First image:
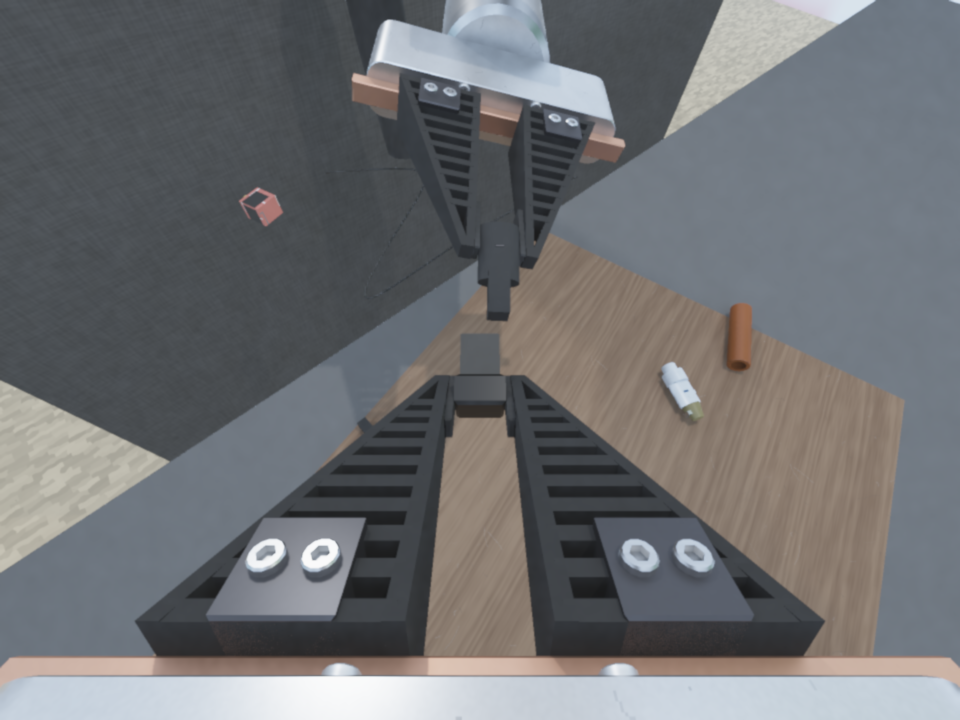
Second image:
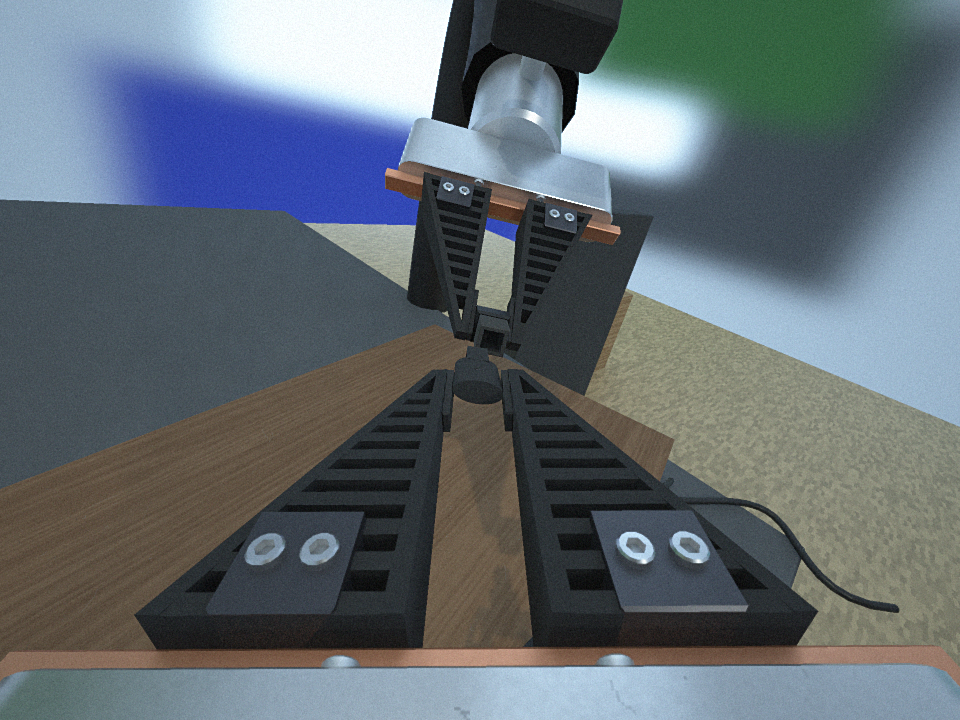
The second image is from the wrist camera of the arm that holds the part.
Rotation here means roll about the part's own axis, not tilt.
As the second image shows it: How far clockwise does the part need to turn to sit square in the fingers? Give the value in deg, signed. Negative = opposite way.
-10

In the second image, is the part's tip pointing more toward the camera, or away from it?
Away
